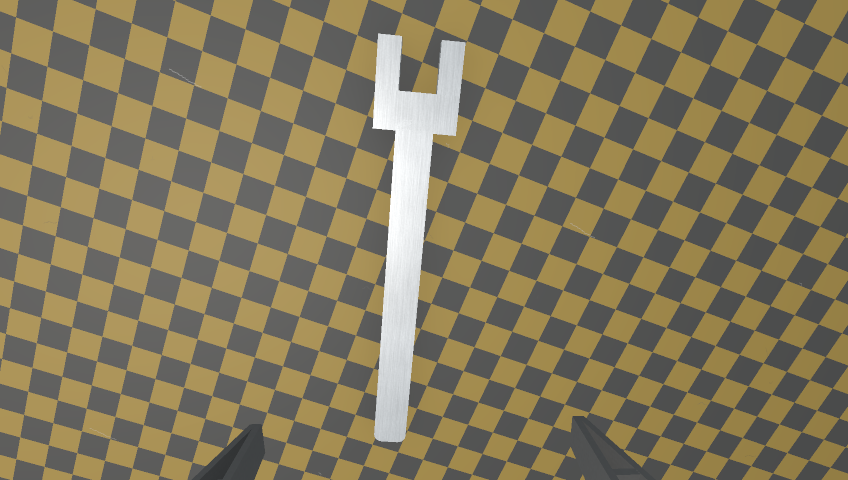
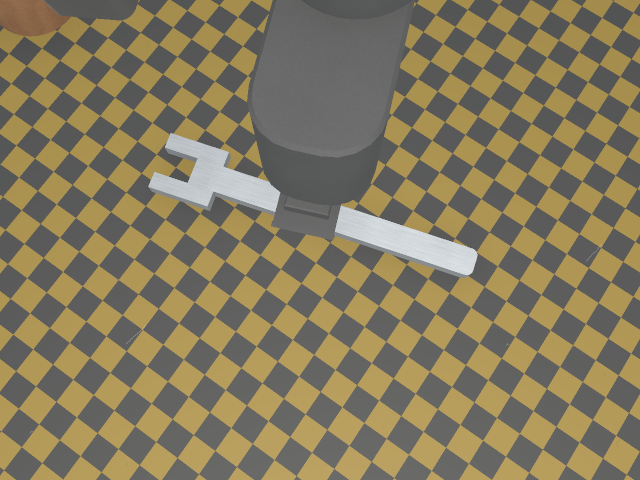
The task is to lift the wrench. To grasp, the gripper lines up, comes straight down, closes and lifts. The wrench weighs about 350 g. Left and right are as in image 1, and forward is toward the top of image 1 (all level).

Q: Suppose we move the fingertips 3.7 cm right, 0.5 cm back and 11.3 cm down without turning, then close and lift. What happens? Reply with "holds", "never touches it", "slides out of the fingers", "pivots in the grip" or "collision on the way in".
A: collision on the way in

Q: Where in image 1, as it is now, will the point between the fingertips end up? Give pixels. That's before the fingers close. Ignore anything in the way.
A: (486, 293)

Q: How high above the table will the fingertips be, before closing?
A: 0.8 cm

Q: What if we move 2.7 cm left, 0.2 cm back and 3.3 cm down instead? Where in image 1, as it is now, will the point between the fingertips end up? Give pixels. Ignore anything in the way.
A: (340, 373)

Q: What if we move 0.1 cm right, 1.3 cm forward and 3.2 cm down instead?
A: (420, 333)

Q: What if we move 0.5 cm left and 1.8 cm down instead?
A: (401, 394)

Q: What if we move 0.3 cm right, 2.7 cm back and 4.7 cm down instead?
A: (424, 410)

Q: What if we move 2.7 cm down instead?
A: (417, 378)

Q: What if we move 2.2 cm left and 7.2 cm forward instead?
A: (321, 167)

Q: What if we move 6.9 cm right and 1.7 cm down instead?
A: (638, 393)
